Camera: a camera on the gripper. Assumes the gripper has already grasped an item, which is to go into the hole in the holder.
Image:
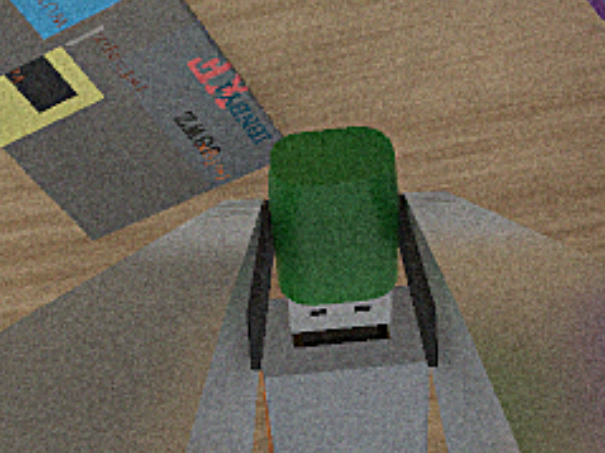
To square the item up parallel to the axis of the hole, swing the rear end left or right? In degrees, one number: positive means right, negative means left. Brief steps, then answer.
Leading end at (338, 315)
30 mm back along its center line: (332, 167)
If it were straight, that would be at (329, 166)
The difference has a component of 2.2 px right
At about 8.15 px/mm, that's 2.2 / 8.15 = 0.3 mm
Its rear end leans asin(0.3 / 30) = 1° that way, so its leading end points left
Answer: -1
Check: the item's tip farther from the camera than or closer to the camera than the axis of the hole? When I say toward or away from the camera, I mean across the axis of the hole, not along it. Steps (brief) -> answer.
Leading end at (338, 315), hole at (339, 330)
Gap along the axis ≈ 7.5 mm
Pushed straight in, it lands at (340, 347)
Its miss has a component of 17.6 px closer to the camera
Scale that way ≈ 5.72 px/mm
Offset = 17.6 / 5.72 = 3.1 mm
Answer: closer
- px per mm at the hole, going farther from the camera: 5.6
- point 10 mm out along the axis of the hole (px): (337, 287)
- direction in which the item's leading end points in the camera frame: [0.12, 0.77, 0.62]
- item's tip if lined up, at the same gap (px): (337, 298)
